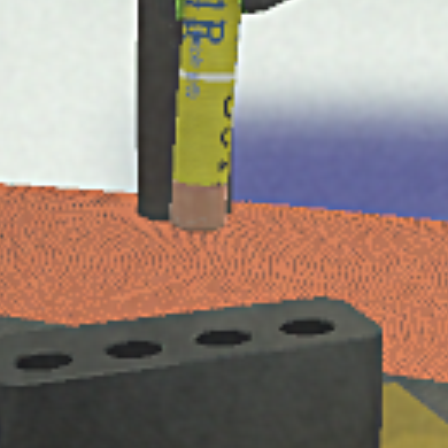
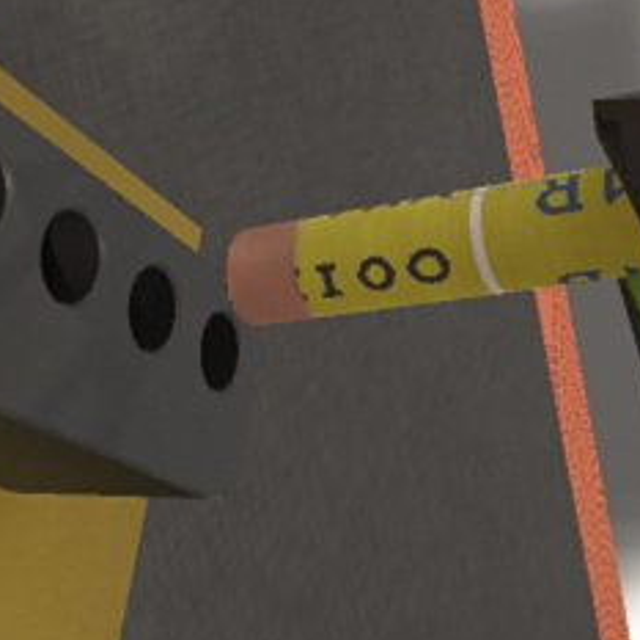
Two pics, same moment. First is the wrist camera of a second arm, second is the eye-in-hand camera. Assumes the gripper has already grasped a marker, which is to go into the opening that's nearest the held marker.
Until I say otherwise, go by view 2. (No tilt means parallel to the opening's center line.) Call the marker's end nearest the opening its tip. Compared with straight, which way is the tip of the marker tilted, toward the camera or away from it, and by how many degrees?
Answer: Away from the camera, 3°
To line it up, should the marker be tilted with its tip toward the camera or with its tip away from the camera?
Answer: Tilt it 3° with its tip toward the camera.
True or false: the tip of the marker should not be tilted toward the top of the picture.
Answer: False
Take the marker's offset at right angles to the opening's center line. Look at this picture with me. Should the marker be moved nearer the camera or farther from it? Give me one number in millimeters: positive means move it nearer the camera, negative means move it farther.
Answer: +2.7 mm
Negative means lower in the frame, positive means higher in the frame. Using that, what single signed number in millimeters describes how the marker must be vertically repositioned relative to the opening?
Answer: +4.5 mm
